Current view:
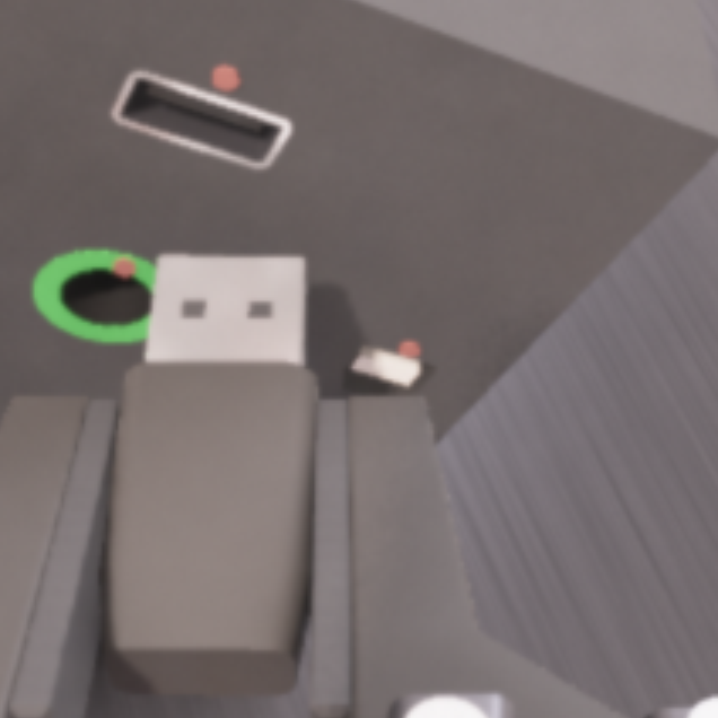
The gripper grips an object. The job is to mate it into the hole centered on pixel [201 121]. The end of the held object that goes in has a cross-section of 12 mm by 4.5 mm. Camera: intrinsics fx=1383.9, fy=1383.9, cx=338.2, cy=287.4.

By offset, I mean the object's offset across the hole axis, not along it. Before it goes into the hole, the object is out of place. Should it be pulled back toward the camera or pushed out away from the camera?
Pulled back
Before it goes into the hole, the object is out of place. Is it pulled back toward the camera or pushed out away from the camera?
Pushed out
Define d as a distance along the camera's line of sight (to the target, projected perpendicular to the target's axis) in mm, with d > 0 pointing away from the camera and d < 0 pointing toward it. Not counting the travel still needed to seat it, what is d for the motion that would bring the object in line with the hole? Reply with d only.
-10.7
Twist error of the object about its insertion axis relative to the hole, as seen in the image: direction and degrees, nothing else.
counterclockwise 25°
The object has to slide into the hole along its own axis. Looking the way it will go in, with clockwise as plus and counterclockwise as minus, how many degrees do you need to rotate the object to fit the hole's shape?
+25°
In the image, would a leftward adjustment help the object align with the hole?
Yes
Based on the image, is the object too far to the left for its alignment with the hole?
No
